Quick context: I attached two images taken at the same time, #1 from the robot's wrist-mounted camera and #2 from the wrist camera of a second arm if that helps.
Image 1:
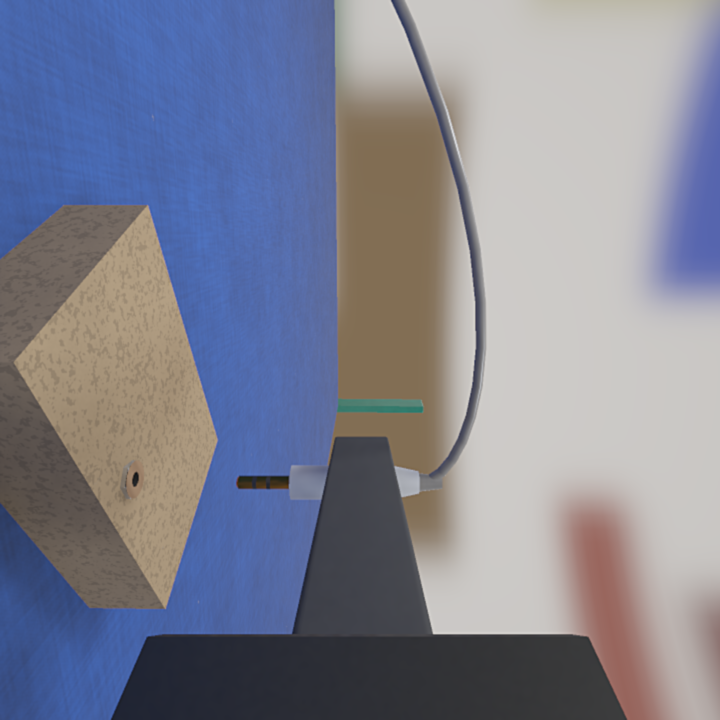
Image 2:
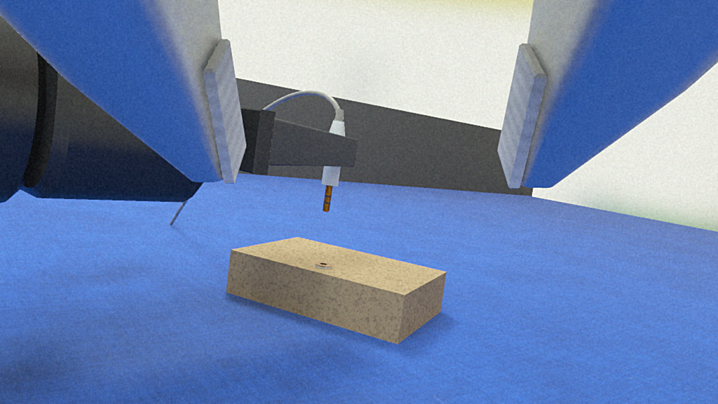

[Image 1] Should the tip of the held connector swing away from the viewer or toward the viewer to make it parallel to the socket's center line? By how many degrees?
1° away

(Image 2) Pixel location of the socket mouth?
x=323, y=264

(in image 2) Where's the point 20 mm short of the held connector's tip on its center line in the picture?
x=331, y=173

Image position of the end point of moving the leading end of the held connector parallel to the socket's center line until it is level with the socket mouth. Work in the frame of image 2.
x=318, y=263

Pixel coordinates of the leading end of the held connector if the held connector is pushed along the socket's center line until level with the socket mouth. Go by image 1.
x=130, y=481

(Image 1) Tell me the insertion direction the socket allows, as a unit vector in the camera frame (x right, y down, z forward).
[-1.00, -0.01, 0.02]

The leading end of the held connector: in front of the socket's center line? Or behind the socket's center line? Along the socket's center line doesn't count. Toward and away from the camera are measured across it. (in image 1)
in front

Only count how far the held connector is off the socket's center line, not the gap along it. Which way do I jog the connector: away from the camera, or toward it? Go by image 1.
away

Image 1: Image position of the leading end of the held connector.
x=237, y=482

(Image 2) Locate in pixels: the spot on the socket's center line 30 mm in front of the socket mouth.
x=330, y=207

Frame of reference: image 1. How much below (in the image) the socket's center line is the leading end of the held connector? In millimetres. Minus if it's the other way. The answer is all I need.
0.5

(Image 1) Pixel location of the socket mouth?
x=135, y=479

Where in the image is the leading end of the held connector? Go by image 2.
x=325, y=211

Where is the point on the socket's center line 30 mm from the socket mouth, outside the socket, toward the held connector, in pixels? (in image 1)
x=248, y=480

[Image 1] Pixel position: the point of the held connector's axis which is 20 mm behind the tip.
x=314, y=482

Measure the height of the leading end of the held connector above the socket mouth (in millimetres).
27.7

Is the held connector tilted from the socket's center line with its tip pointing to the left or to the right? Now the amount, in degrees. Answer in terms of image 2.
1° left

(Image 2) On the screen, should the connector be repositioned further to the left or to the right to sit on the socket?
It should be repositioned further to the right.

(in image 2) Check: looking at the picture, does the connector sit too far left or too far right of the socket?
Too far left
